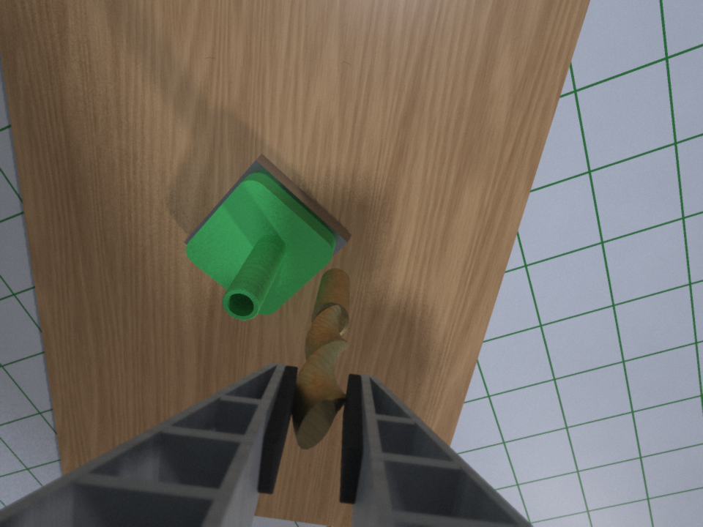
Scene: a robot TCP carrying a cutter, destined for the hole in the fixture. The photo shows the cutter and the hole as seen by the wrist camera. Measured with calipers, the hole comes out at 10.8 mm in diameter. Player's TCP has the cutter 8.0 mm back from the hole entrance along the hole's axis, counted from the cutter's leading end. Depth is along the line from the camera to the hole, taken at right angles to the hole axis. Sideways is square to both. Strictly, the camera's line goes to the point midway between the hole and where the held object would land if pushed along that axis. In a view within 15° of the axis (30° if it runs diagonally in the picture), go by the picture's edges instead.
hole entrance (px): (240, 305)
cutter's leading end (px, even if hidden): (335, 281)
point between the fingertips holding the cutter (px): (320, 390)
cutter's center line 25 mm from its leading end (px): (332, 302)
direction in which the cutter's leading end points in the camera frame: [0.00, -0.22, 0.98]
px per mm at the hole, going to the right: 2.6
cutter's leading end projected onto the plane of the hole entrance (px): (338, 270)
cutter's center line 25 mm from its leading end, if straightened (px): (325, 322)

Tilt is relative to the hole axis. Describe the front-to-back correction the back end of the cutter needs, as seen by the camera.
Leaning away from the camera

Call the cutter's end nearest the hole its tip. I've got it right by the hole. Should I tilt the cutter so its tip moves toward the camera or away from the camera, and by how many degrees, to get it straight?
Tip toward the camera, 16.7°

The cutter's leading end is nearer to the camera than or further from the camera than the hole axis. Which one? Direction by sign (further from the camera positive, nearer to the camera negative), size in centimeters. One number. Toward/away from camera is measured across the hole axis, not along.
-3.1

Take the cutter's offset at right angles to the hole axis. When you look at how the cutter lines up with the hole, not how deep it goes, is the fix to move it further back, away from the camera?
Yes
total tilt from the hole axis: 16.7°
